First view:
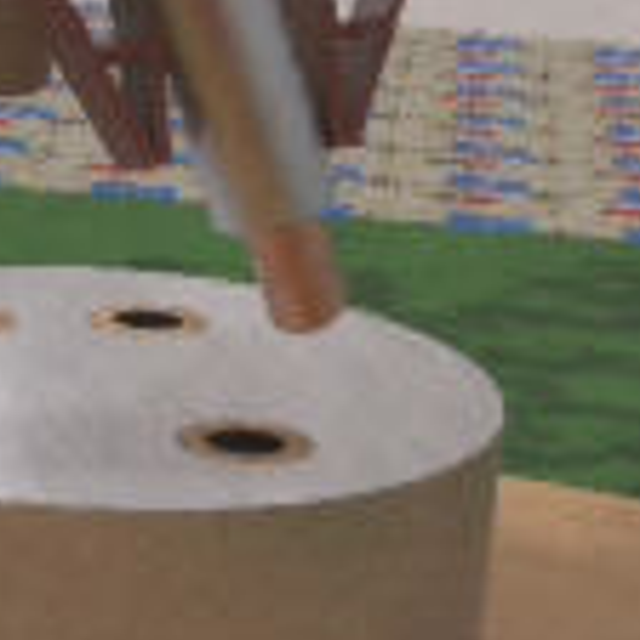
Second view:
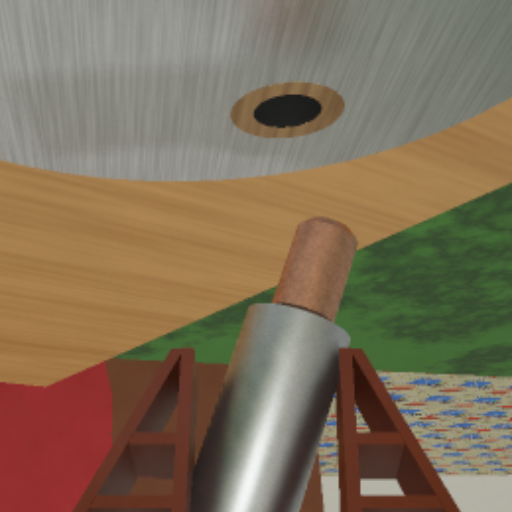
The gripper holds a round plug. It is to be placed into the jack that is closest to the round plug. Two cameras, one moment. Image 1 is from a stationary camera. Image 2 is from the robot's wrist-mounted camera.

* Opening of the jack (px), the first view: [245, 442]
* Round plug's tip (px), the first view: [312, 321]
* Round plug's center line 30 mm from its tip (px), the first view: [231, 65]
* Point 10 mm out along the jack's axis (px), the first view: [252, 353]
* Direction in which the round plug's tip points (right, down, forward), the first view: [0.29, 0.89, 0.34]
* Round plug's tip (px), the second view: [330, 227]
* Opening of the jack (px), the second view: [287, 111]
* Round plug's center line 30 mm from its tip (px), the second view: [260, 445]
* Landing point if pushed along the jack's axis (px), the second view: [318, 126]
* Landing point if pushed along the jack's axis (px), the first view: [301, 454]

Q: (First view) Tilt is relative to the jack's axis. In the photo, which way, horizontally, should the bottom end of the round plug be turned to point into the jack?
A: Left

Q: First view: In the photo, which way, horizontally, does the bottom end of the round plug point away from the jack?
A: Right

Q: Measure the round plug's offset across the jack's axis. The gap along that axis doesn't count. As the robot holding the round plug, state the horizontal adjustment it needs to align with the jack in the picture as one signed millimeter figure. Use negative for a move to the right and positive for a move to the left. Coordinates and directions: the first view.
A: +6.0 mm

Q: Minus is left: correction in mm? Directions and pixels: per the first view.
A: -6.0 mm

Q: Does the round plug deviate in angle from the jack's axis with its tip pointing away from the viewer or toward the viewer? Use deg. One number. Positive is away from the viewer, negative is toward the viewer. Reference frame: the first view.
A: 10.1

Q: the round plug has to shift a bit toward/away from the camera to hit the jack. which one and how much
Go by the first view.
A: away, 2.8 mm

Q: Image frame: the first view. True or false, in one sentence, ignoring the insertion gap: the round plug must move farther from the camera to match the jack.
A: True, it must move farther from the camera.
